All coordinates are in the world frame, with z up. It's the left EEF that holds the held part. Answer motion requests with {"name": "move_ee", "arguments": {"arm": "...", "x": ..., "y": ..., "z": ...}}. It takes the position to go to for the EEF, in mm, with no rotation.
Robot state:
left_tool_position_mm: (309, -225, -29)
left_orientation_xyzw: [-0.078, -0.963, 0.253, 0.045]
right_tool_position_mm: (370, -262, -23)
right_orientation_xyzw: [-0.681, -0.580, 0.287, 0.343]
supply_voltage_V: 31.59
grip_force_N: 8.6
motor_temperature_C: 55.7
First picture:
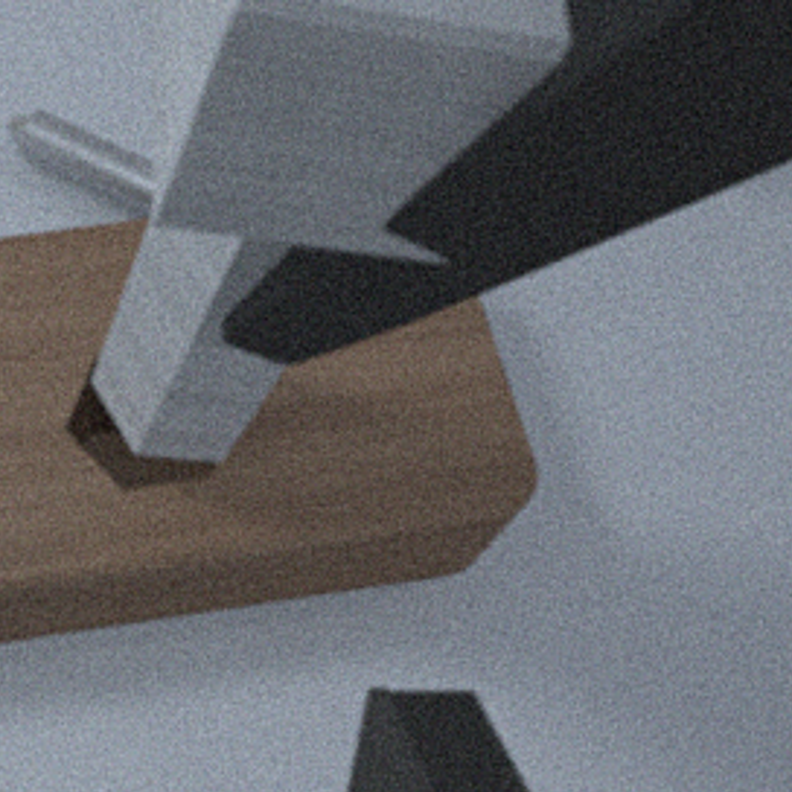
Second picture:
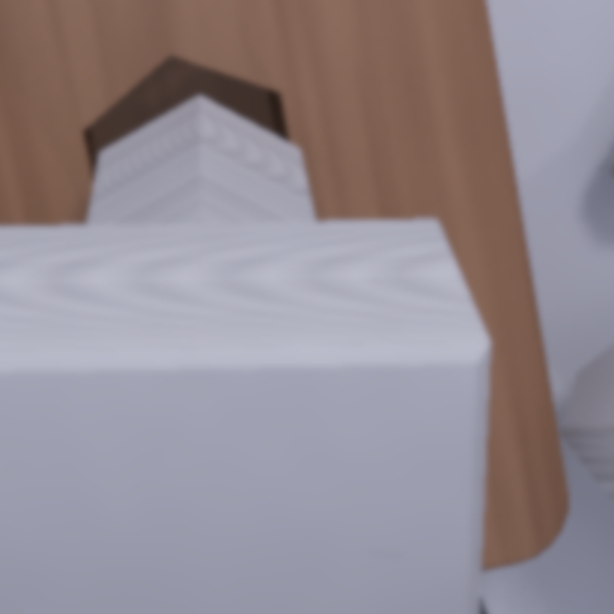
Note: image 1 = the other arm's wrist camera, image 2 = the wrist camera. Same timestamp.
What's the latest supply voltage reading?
31.59 V
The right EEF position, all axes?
(370, -262, -23)
